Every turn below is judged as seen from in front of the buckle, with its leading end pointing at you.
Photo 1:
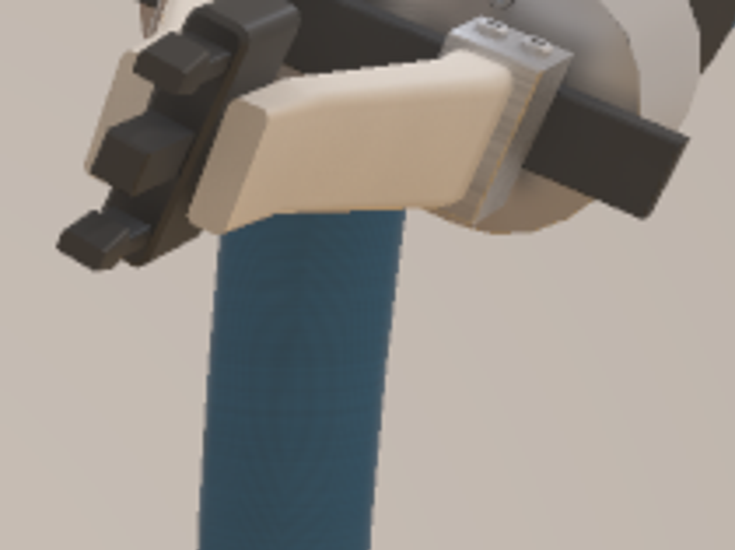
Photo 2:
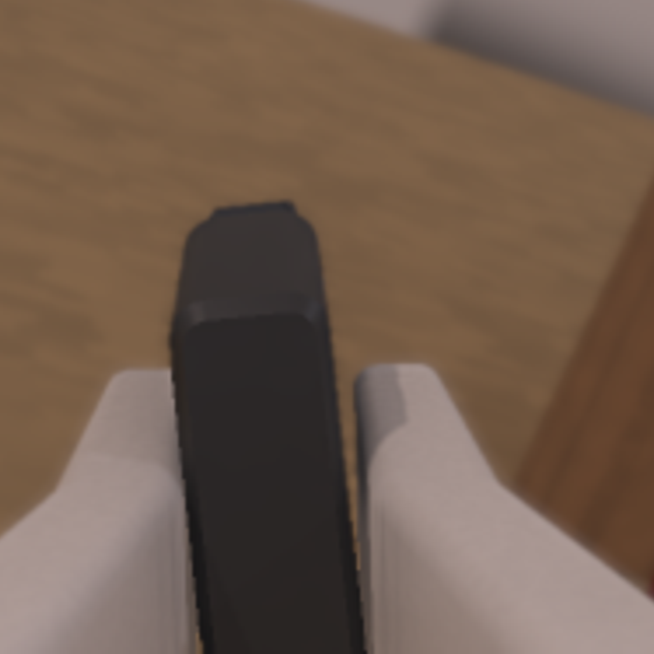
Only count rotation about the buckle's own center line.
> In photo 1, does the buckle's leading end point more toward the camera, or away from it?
toward
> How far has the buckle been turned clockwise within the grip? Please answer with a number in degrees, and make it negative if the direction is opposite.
5
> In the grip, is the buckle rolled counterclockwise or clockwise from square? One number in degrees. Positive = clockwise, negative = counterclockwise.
5
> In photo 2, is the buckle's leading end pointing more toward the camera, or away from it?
away
